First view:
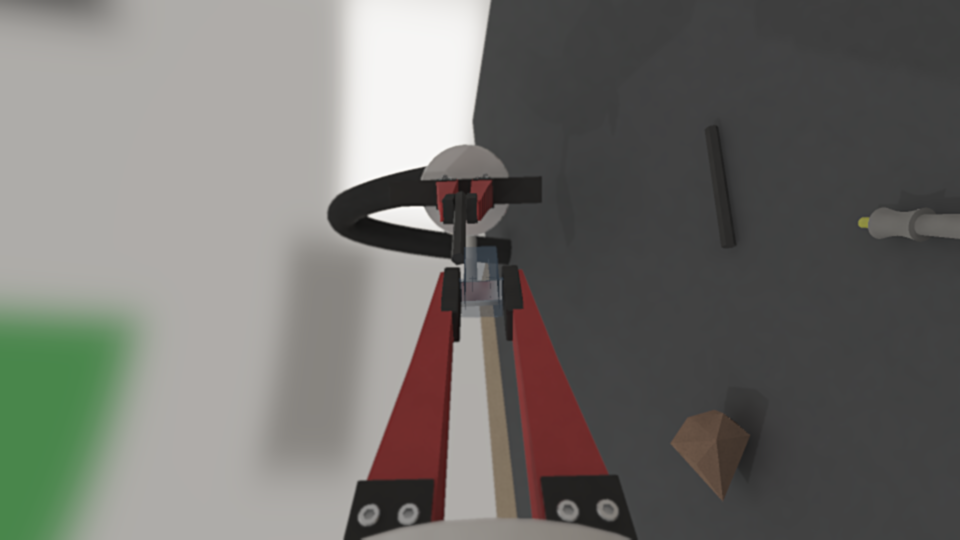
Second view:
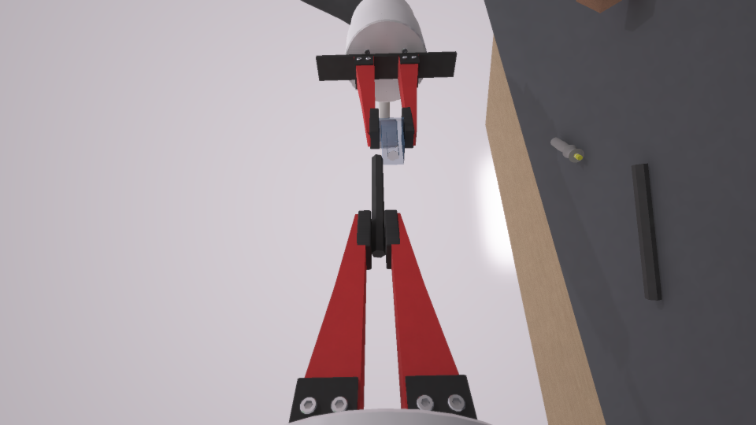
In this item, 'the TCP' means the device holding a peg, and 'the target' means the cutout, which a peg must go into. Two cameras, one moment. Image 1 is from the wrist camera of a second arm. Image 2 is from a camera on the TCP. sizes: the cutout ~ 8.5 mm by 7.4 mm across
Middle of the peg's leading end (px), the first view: (458, 259)
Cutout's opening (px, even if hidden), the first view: (480, 261)
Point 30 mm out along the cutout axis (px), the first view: (479, 232)
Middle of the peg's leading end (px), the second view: (377, 158)
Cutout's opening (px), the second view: (393, 155)
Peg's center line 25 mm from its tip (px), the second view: (377, 185)
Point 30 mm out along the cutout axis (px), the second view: (395, 187)
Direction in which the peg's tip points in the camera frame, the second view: [0.00, -0.75, 0.67]
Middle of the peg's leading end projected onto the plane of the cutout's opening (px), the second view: (377, 156)
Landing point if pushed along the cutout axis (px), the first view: (458, 261)
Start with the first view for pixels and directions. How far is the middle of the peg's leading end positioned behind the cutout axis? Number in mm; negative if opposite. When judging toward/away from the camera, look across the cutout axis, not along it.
+0.3
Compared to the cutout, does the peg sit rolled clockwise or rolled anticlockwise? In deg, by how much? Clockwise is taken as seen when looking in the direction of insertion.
Anticlockwise, 17°
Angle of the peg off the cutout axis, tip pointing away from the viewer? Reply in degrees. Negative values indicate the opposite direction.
+1
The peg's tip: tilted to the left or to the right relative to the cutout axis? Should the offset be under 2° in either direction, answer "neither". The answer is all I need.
neither
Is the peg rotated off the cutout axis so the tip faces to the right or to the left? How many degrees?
Right, 1°
